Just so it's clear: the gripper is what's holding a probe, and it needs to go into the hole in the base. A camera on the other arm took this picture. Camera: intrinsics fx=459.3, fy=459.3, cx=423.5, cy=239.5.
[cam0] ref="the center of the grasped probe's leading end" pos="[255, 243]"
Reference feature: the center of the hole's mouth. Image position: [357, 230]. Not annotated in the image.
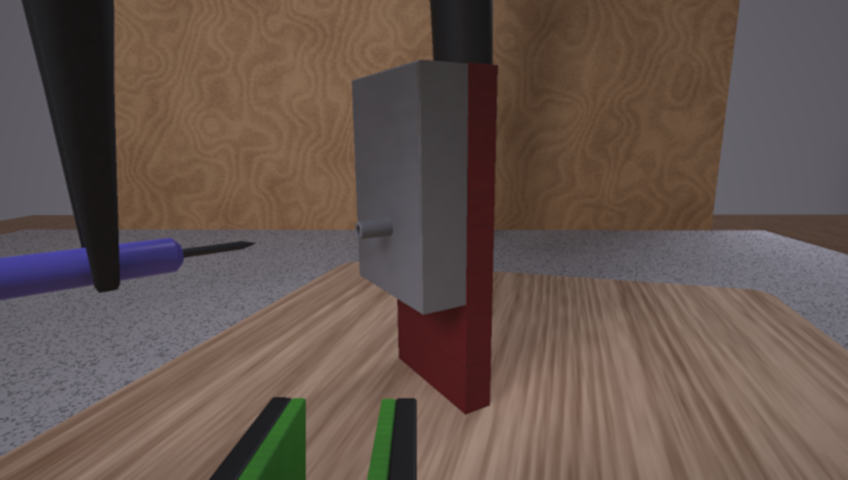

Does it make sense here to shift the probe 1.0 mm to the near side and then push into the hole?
No. That move goes the wrong way. Swing the probe's rear end 11 degrees to the far side, pivoting on its tip. Shift the probe 1.0 mm to the far side. Then slide it straight in.
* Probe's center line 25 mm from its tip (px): [171, 255]
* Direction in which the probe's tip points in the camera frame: [0.75, -0.13, 0.65]
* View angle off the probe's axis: 69 degrees
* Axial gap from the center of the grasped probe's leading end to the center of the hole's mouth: 36.8 mm
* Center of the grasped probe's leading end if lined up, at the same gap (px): [254, 242]
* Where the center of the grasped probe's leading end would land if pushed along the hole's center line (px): [359, 231]
